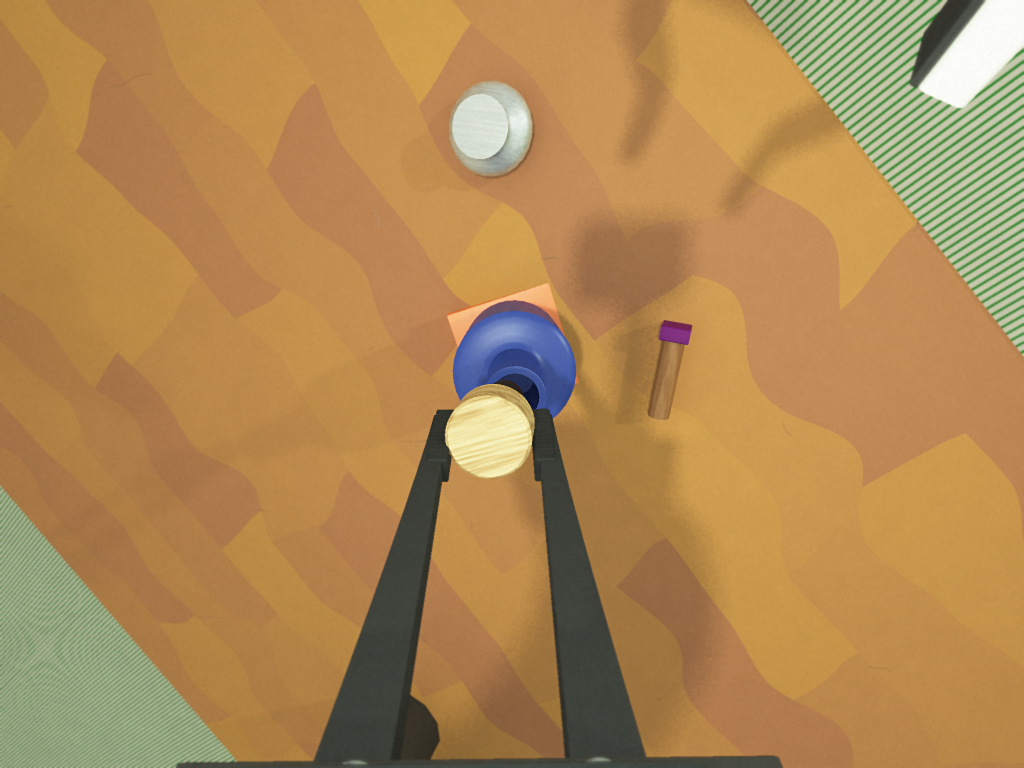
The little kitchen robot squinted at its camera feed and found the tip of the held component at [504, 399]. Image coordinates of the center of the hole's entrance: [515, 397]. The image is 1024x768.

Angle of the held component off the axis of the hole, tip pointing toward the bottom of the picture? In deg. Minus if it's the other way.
-1

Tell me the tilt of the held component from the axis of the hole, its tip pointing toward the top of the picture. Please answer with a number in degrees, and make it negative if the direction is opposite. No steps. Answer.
1

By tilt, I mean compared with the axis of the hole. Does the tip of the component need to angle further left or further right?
Further left

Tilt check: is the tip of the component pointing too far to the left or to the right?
right

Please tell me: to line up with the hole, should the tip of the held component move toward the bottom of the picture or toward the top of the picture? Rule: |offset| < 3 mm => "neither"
neither

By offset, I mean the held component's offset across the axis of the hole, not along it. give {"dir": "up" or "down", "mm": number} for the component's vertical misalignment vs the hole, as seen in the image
{"dir": "up", "mm": 2.3}
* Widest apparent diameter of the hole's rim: 49 px
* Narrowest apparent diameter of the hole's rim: 47 px
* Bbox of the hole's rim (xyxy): [490, 373, 539, 420]
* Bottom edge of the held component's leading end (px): [504, 418]
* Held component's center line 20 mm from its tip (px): [498, 414]
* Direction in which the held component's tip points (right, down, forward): [0.10, -0.23, 0.97]
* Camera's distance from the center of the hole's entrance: 22.5 cm
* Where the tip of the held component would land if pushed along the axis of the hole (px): [505, 391]
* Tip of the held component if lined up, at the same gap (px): [515, 405]
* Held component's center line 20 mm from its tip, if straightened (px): [504, 413]
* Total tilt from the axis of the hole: 6 degrees
